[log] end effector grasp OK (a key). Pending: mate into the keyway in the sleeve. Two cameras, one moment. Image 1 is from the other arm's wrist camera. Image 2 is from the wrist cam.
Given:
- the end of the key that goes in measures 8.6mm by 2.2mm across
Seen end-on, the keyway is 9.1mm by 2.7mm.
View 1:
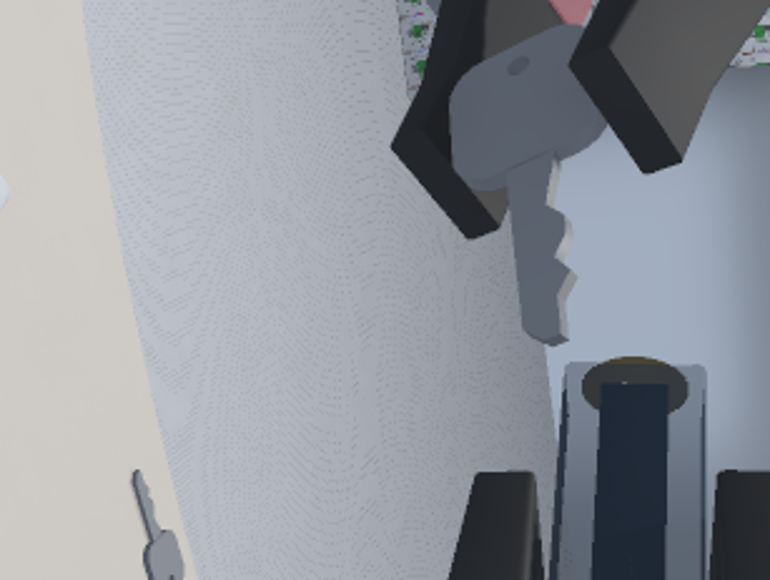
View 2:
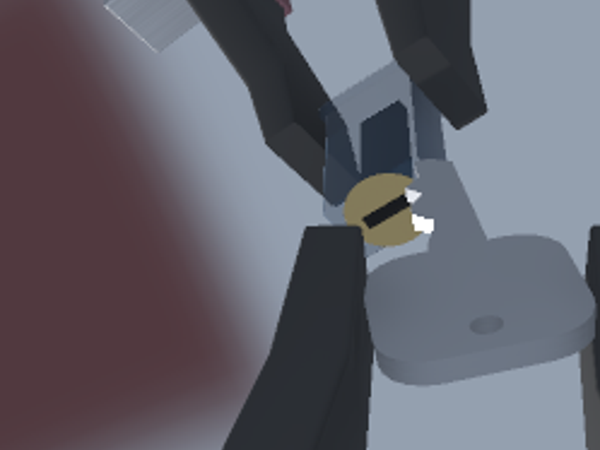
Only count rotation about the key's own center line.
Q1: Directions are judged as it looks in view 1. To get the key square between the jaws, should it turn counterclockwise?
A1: Yes
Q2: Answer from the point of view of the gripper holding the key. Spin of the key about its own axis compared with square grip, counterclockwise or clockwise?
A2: Counterclockwise
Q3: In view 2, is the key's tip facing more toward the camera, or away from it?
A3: Away
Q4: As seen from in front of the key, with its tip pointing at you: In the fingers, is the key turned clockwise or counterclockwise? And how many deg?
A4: 7 deg clockwise
